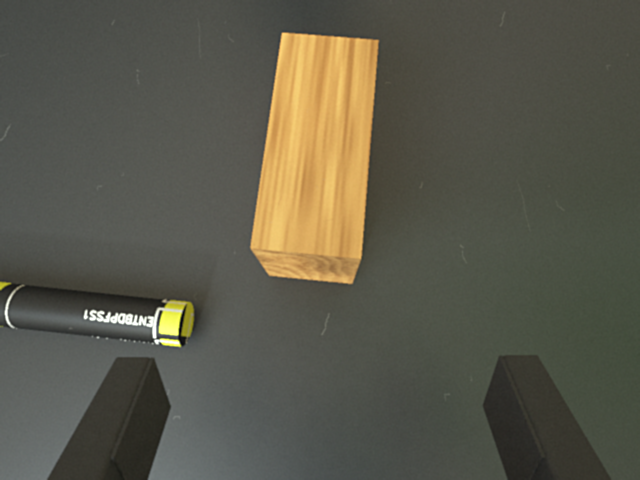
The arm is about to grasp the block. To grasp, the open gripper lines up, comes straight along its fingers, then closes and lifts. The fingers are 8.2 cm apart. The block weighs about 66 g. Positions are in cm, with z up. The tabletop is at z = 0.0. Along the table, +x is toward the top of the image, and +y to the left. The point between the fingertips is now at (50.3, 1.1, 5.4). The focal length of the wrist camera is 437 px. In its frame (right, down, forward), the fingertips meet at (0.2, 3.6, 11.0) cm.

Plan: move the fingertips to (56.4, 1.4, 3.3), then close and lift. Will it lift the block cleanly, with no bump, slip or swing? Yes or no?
Yes

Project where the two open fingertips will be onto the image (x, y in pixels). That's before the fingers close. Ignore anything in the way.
(194, 187) and (441, 185)

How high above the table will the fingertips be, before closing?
3.3 cm
